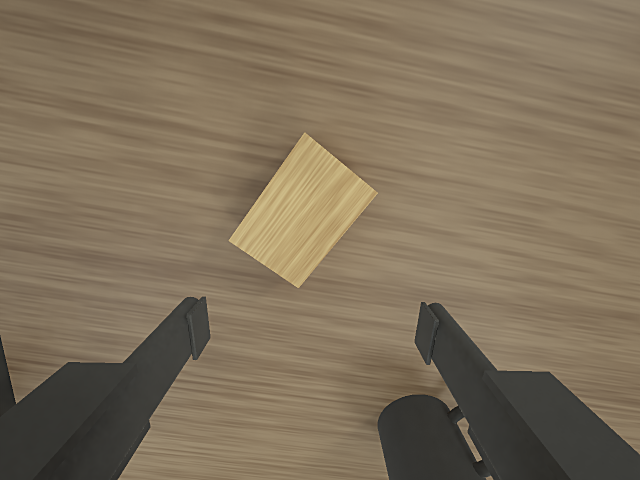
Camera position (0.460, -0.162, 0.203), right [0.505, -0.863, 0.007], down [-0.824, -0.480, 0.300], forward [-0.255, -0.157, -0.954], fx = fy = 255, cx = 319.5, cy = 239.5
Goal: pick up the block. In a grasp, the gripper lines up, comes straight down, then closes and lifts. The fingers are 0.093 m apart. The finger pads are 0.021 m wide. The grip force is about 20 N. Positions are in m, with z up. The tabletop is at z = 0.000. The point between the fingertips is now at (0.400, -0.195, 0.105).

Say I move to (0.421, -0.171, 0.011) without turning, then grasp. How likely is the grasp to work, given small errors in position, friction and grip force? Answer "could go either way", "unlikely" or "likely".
could go either way

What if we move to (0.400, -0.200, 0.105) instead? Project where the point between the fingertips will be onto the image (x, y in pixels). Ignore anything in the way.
(323, 324)

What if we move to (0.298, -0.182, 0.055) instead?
(229, 375)

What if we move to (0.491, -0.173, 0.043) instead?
(361, 121)

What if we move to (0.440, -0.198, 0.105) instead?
(368, 251)

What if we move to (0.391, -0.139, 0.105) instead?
(187, 278)

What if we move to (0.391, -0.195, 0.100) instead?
(304, 327)

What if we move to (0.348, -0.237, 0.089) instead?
(332, 400)

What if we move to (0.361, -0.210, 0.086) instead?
(303, 363)
